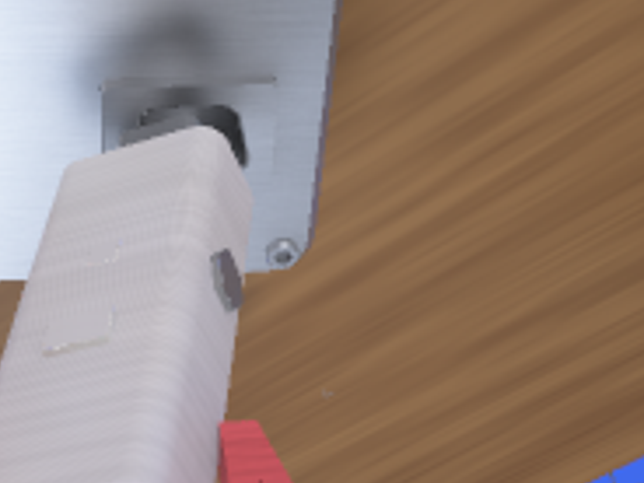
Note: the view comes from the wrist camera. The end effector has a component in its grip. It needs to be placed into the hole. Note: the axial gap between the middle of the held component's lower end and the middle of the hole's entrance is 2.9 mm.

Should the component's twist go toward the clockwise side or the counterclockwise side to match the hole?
clockwise
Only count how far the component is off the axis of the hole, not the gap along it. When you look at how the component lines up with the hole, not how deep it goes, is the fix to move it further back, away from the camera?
Yes
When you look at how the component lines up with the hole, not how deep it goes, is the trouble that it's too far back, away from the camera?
No
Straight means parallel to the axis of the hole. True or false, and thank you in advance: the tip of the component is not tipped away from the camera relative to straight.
False
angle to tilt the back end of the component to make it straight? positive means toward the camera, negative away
-2°
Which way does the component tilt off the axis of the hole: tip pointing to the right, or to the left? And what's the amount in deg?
12° right
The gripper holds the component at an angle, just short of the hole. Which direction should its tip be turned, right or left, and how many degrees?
Left, 12 degrees
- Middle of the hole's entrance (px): (189, 141)
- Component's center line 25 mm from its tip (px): (142, 256)
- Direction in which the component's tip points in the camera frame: [0.11, -0.68, 0.73]
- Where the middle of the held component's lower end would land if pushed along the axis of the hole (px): (166, 135)
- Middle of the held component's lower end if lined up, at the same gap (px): (191, 152)
